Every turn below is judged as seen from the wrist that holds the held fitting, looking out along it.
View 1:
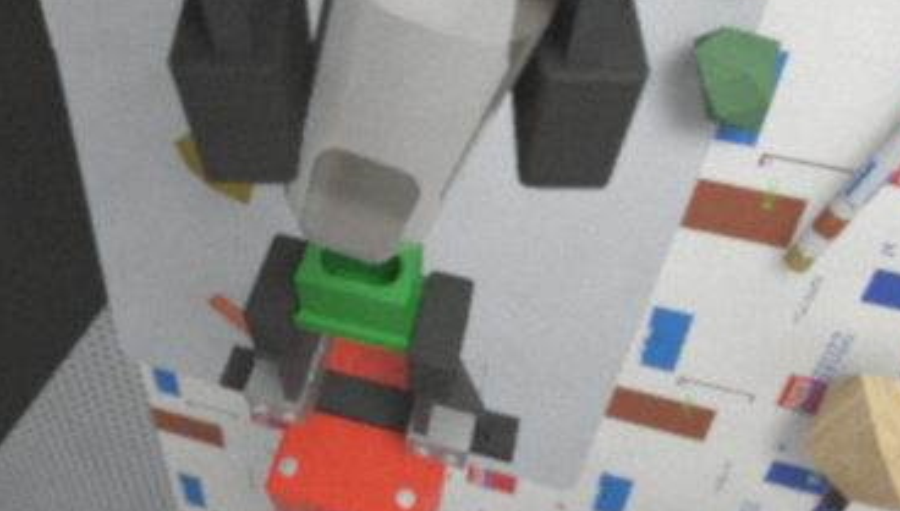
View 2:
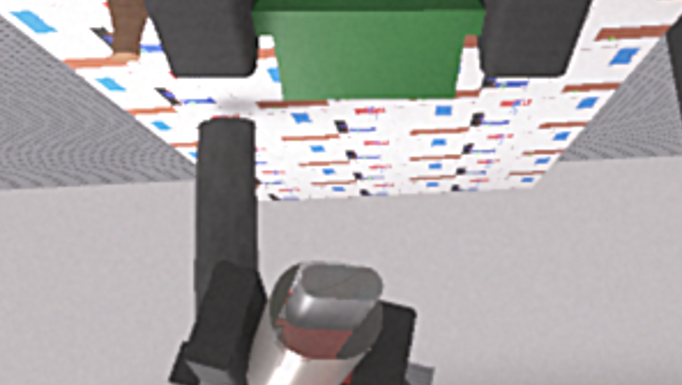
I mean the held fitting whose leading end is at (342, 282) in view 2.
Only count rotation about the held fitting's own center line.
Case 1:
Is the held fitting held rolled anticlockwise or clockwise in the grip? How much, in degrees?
clockwise, 15 degrees
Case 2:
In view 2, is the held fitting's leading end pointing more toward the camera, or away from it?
toward
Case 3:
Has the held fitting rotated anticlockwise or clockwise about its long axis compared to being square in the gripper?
clockwise
